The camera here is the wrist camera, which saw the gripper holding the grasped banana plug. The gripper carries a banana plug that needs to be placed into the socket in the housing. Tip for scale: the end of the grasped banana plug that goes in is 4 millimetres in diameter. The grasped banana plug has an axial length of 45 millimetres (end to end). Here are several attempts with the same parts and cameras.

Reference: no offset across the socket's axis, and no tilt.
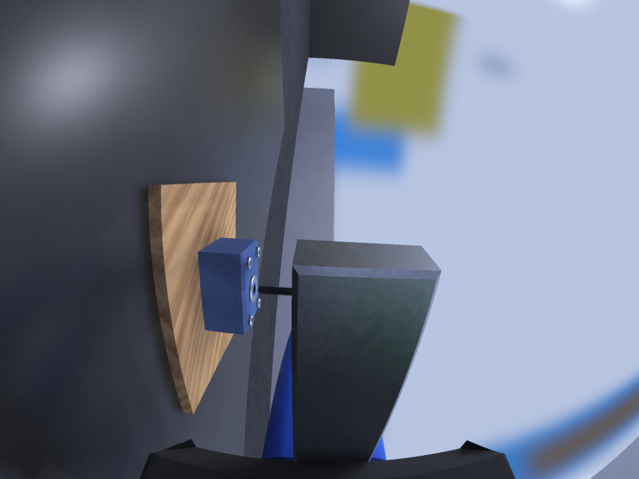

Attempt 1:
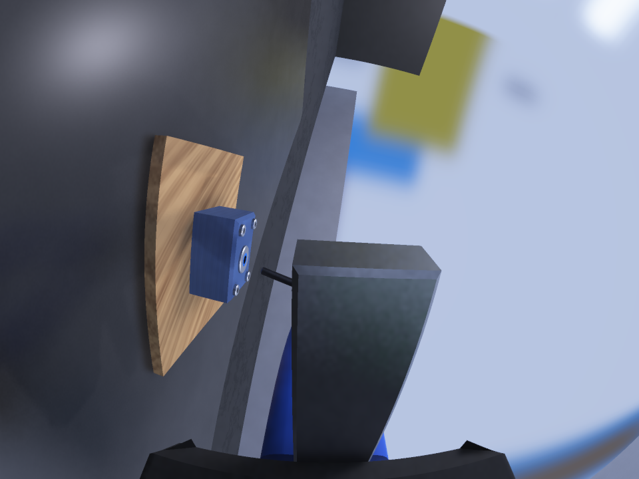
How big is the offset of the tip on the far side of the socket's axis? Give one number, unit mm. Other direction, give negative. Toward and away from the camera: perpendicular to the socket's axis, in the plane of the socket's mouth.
2.2
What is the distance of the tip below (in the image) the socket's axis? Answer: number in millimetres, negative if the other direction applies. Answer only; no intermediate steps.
3.5
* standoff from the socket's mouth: 9.2 mm

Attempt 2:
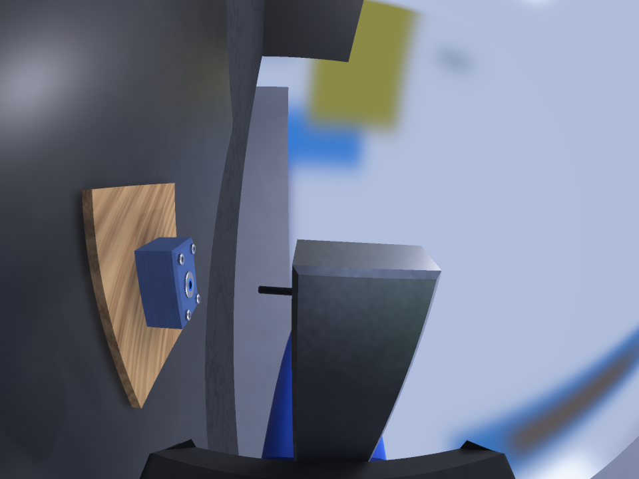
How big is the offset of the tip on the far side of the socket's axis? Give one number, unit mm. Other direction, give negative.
-2.8
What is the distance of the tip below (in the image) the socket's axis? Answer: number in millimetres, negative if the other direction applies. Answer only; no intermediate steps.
1.9
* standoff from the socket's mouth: 37.2 mm

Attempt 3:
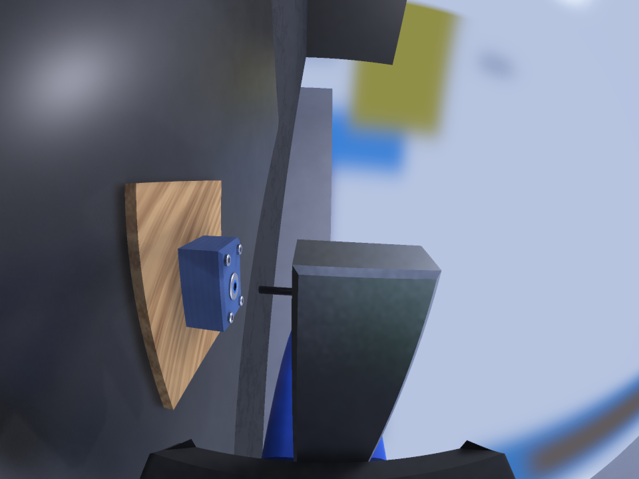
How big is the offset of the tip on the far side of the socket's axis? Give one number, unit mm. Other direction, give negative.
1.3
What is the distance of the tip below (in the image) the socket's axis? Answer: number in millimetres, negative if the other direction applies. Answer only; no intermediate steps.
0.6
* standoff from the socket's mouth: 12.3 mm

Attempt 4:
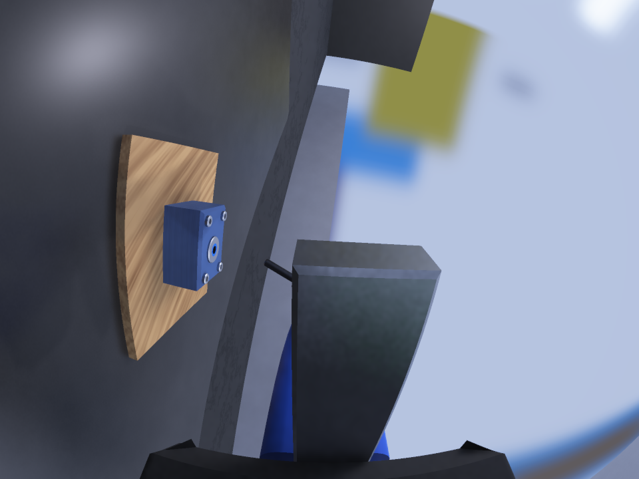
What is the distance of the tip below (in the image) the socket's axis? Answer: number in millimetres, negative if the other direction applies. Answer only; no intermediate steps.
1.3
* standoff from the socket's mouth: 28.5 mm

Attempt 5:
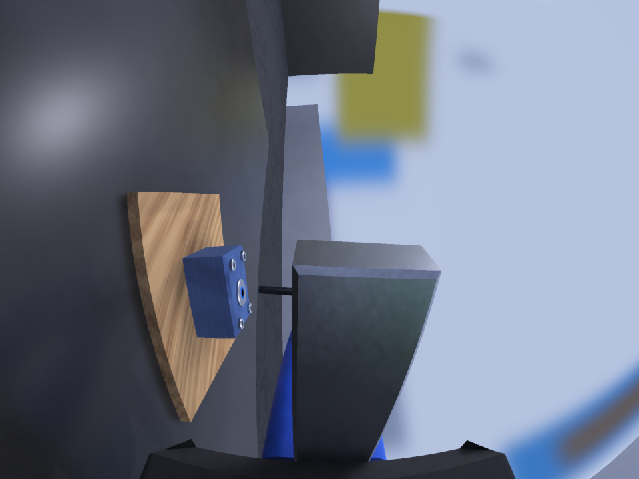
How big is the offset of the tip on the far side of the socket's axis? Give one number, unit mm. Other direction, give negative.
0.4
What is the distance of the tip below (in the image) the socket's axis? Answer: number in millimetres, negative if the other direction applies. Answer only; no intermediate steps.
-1.3
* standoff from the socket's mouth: 8.6 mm

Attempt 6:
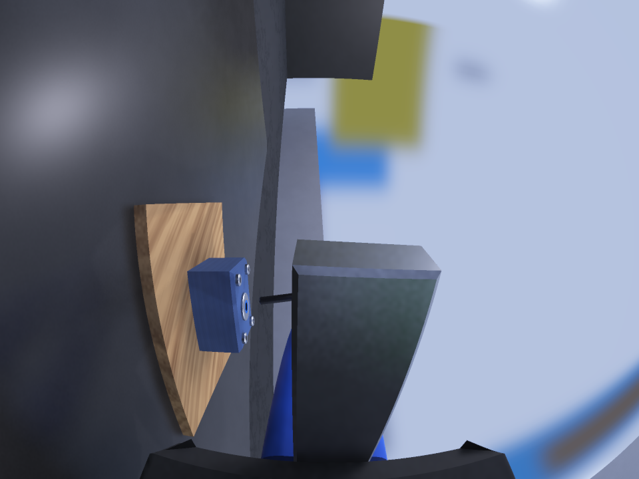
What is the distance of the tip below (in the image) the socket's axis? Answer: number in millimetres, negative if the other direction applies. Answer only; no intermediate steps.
-2.9
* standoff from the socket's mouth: 6.9 mm

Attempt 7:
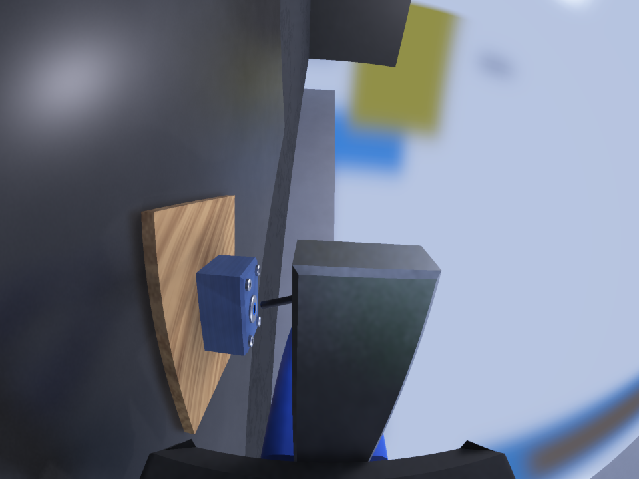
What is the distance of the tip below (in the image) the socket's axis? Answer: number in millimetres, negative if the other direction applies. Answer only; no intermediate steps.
-2.1
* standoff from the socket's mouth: 2.8 mm
